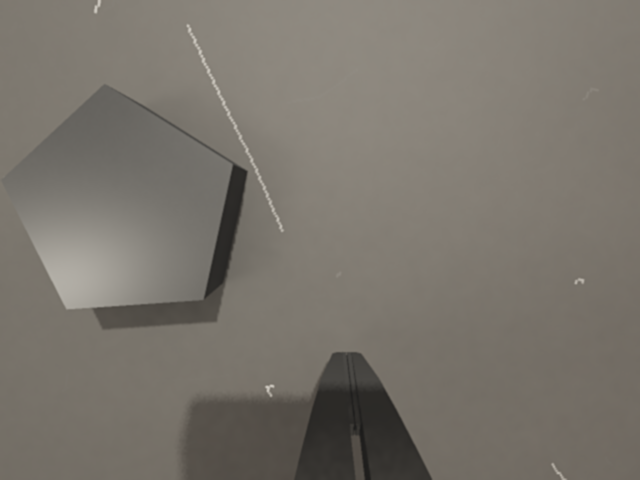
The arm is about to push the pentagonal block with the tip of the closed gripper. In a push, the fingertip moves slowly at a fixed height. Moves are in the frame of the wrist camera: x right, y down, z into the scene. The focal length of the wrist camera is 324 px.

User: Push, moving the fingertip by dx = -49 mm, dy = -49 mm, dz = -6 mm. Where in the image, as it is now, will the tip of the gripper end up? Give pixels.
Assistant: [194, 209]

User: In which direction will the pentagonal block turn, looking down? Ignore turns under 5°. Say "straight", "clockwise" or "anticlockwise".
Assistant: anticlockwise

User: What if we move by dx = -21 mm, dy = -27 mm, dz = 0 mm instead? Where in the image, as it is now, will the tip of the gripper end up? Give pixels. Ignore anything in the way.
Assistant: [284, 277]
